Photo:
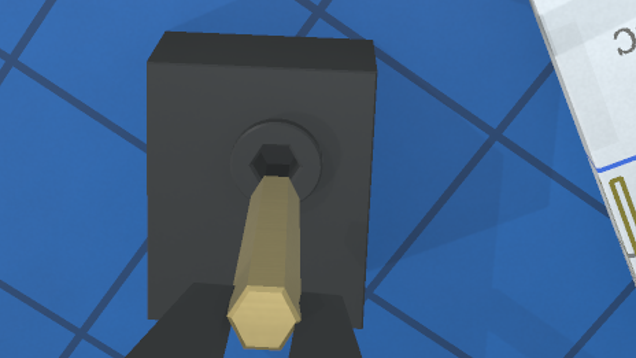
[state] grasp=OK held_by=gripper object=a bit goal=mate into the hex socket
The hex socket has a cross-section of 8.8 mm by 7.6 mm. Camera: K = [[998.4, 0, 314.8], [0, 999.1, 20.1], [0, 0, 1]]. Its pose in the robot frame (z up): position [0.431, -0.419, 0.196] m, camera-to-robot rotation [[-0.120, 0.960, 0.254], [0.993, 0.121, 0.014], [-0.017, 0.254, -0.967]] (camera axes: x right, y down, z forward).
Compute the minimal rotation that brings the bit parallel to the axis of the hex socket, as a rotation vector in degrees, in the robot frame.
[1, 12, 0]
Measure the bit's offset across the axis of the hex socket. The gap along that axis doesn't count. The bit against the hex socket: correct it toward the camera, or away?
toward the camera
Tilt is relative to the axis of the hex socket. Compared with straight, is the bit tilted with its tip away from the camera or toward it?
It's tilted with its tip away from the camera.
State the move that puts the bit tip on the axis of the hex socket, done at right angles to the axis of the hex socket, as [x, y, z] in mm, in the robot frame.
[-1.3, -0.6, 0.0]
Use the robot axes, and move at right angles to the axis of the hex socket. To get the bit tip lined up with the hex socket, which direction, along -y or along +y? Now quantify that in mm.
-y, 1 mm
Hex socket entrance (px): (276, 166)
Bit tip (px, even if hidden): (275, 196)
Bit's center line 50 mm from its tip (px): (267, 285)
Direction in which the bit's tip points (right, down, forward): [-0.02, -0.05, 1.00]
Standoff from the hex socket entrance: 10 mm
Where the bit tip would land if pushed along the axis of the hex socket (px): (278, 173)
